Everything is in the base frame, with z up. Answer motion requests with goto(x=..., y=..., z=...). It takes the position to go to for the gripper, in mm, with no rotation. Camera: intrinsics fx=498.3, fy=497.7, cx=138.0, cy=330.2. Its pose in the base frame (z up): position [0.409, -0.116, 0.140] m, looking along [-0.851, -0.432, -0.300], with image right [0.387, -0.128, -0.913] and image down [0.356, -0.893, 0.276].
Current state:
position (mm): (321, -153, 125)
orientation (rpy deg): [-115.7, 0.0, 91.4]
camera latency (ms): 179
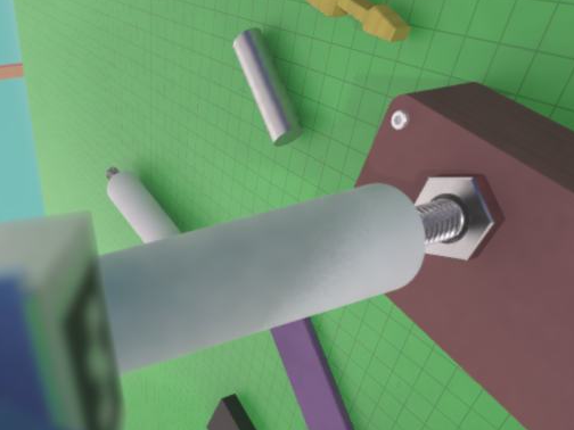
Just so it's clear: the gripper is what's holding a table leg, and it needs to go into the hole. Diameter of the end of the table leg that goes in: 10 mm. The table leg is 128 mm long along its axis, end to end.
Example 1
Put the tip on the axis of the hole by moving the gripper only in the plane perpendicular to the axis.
goto(x=321, y=-153, z=125)
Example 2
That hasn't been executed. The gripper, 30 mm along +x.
goto(x=351, y=-153, z=125)
